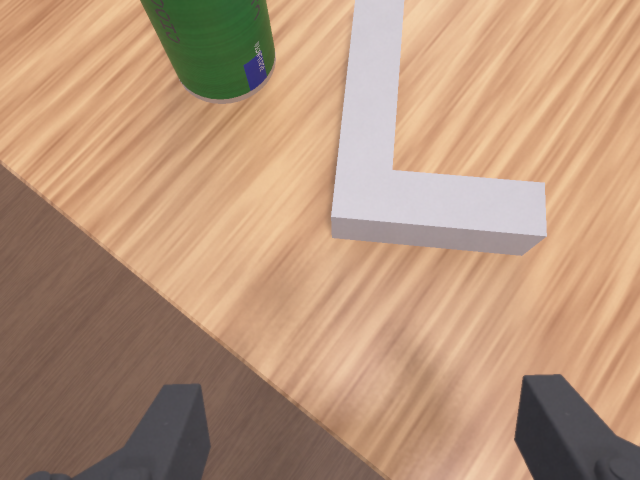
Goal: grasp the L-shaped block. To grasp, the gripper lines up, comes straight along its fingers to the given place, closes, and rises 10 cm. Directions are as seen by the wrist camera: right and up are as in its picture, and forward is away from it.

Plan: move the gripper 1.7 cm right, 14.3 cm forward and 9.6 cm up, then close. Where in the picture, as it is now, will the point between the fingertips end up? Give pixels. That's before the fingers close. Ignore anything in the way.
(370, 132)

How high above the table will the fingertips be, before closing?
3.9 cm

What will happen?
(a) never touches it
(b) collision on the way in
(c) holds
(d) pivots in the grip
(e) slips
e
